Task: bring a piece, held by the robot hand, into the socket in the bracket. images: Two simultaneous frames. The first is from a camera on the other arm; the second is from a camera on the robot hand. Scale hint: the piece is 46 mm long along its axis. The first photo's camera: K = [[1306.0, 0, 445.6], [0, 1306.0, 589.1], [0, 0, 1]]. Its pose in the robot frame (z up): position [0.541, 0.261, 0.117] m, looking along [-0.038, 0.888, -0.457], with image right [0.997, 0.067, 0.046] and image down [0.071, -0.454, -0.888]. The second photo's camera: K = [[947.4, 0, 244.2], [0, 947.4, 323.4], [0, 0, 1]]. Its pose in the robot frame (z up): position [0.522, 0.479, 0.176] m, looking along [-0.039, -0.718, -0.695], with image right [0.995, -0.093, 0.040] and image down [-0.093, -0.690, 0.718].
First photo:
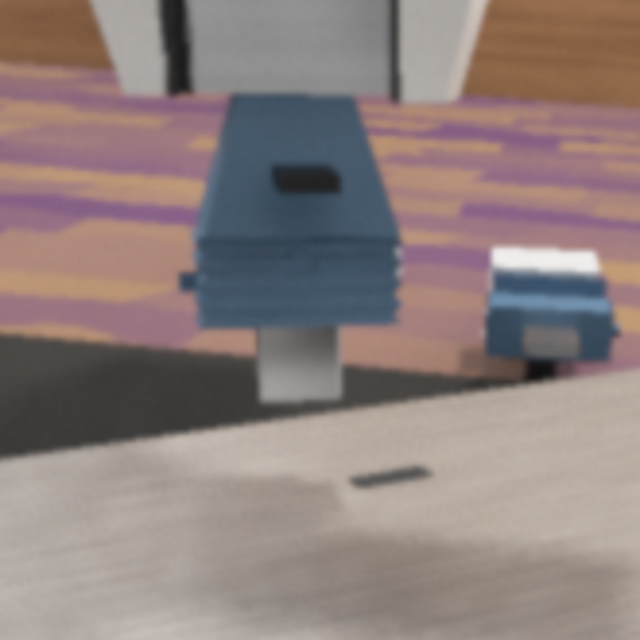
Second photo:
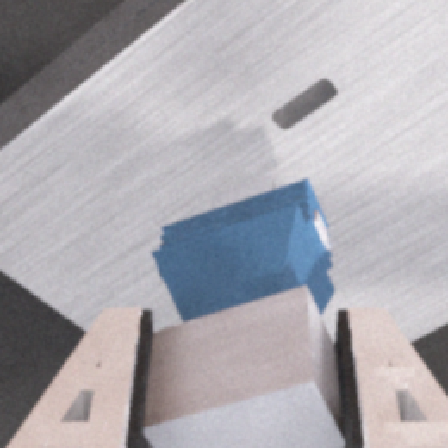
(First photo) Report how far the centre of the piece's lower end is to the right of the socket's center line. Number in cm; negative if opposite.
-1.04
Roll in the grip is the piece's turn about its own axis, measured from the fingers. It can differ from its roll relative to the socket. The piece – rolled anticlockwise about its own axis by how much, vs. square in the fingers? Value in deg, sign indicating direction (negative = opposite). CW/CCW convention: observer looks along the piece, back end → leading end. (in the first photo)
21.9
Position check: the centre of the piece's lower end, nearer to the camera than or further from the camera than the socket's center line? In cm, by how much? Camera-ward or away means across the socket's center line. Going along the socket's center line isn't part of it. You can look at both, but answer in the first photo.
Nearer, 0.47 cm
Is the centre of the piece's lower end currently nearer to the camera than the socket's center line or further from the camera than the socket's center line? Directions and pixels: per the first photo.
Nearer
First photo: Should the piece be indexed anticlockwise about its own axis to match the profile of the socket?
Yes
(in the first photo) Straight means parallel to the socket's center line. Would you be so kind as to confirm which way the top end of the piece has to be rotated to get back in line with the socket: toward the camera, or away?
Toward
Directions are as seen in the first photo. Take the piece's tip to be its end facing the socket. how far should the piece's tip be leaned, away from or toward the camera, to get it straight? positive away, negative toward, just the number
+4.3°
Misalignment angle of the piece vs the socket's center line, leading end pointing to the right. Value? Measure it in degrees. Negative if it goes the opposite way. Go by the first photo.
1.4
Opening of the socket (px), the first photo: x=391, y=477
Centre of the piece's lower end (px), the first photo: x=299, y=397
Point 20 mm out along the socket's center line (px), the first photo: x=396, y=307
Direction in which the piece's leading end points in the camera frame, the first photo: [-0.02, 0.92, 0.39]
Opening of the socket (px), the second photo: x=304, y=104
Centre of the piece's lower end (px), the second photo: x=244, y=191
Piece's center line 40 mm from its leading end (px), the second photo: x=244, y=397
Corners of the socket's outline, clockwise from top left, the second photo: x=268, y=115, x=325, y=75, x=341, y=93, x=284, y=132
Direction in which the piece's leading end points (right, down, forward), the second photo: [0.00, -0.67, 0.74]
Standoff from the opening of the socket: 1.10 cm
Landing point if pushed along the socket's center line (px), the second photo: x=241, y=145
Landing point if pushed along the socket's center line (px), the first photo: x=300, y=491
